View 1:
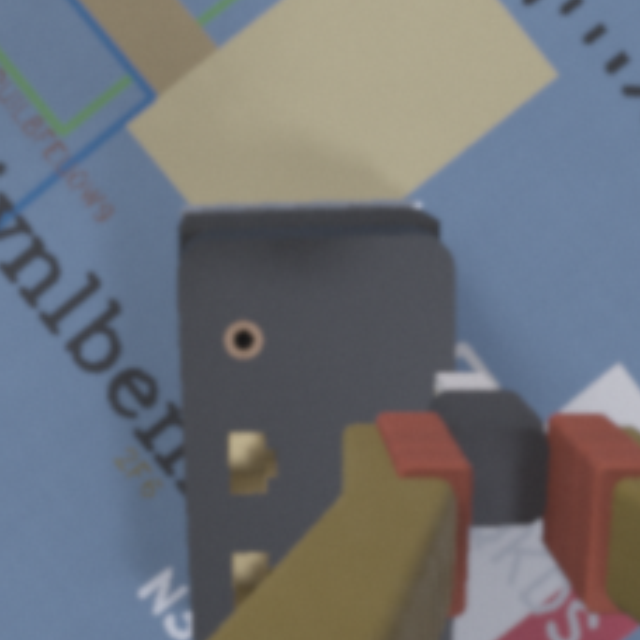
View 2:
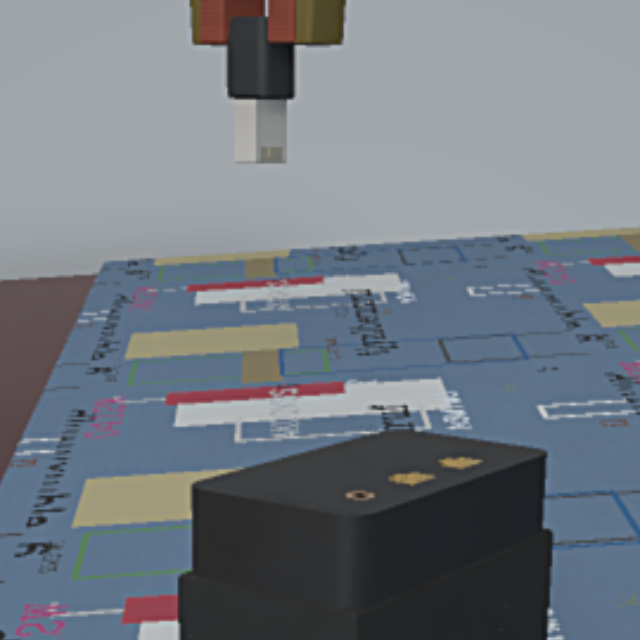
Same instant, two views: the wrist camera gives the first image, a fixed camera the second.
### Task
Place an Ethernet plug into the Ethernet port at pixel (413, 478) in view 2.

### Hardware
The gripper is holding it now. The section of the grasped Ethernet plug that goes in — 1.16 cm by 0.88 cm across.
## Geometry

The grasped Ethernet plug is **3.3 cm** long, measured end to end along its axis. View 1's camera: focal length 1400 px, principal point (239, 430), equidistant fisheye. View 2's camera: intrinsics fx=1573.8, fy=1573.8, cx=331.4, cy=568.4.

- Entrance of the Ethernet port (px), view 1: (247, 463)
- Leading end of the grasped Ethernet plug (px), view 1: (458, 414)
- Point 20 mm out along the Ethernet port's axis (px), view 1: (248, 491)
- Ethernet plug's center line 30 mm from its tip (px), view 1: (496, 470)
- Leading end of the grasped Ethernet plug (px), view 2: (260, 163)
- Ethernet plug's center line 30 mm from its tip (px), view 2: (261, 32)
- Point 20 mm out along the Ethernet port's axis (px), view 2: (415, 401)
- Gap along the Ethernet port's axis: 78.3 mm
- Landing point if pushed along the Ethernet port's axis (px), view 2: (259, 480)
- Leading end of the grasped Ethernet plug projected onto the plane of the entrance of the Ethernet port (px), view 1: (396, 324)

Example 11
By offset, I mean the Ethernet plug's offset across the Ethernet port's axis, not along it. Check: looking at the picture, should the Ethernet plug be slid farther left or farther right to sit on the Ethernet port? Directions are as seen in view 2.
Farther right

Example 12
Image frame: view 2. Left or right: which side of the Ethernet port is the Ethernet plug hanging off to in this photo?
left

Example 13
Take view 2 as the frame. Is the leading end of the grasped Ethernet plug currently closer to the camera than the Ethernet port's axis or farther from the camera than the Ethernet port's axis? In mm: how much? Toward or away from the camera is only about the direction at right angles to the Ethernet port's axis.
Closer, 5.6 mm

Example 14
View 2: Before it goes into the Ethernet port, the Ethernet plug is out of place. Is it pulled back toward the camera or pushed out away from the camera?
Pulled back

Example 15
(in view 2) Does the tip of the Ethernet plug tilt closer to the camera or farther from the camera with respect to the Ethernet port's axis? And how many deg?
0°
